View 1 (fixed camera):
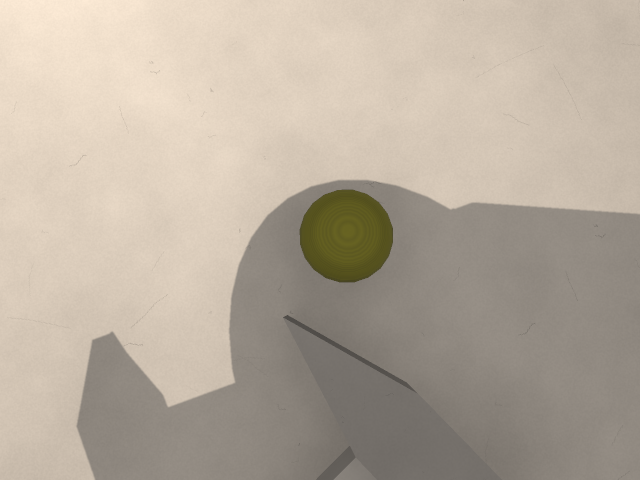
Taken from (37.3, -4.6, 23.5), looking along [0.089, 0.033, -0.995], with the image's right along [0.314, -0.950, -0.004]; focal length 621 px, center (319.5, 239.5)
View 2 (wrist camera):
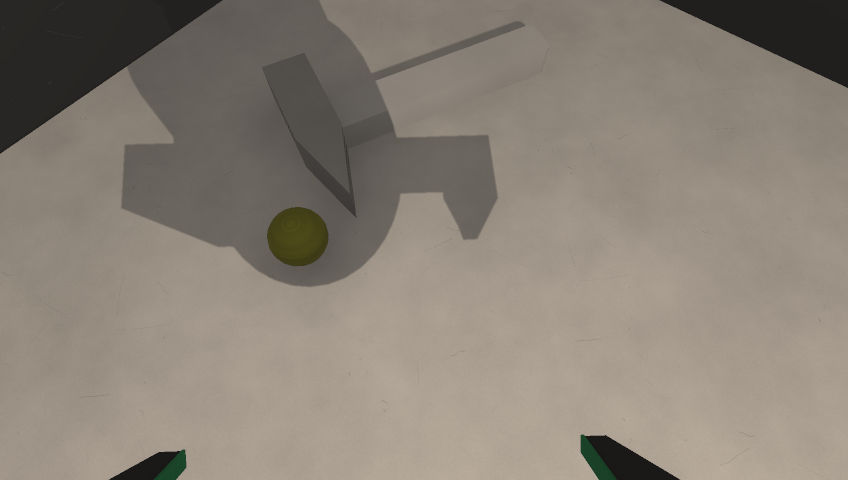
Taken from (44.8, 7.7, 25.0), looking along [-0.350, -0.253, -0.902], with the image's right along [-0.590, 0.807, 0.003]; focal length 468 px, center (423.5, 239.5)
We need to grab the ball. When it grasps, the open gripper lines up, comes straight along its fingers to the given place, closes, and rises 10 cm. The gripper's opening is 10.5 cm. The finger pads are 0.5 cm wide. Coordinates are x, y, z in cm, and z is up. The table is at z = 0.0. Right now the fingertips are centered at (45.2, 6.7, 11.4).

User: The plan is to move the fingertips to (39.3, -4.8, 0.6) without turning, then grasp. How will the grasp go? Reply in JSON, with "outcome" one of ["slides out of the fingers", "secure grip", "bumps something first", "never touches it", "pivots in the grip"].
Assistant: {"outcome": "secure grip"}

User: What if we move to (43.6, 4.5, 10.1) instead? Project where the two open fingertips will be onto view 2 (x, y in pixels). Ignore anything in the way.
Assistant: (195, 368) and (530, 357)
